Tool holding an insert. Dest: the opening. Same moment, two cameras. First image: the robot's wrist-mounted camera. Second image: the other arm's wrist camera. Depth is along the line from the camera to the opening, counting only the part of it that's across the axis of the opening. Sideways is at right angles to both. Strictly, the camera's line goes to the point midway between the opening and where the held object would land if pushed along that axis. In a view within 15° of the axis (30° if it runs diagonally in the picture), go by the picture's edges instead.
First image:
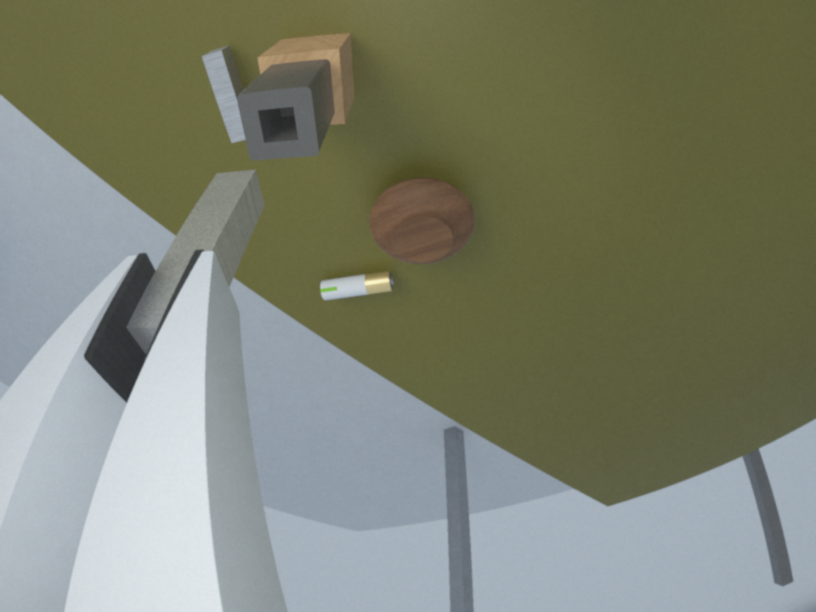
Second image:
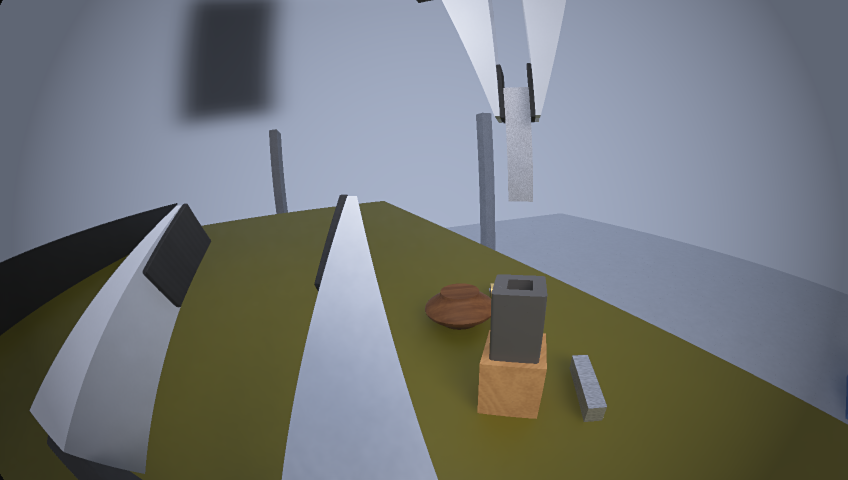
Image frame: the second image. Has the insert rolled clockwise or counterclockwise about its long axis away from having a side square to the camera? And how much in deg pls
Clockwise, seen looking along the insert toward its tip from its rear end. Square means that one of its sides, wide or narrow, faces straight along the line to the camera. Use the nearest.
1 degree clockwise
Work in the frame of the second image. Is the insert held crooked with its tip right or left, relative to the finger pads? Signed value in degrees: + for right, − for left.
0
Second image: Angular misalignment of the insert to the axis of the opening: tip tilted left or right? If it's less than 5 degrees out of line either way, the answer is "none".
none
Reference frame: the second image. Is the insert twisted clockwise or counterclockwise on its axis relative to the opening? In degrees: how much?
0 degrees
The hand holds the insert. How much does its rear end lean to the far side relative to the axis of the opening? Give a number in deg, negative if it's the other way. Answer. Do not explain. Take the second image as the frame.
0
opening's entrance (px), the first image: (278, 125)
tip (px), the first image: (240, 189)
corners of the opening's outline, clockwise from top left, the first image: (257, 110), (293, 106), (298, 140), (264, 142)
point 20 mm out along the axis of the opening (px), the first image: (261, 150)
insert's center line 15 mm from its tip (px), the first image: (222, 223)
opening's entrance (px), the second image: (520, 284)
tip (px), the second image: (521, 200)
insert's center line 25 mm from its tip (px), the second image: (519, 146)
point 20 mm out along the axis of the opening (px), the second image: (521, 246)
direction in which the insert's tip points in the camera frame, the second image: [0.06, 0.97, 0.24]
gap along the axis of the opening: 42.4 mm
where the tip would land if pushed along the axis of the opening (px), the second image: (519, 284)
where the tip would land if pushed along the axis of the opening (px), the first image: (279, 125)
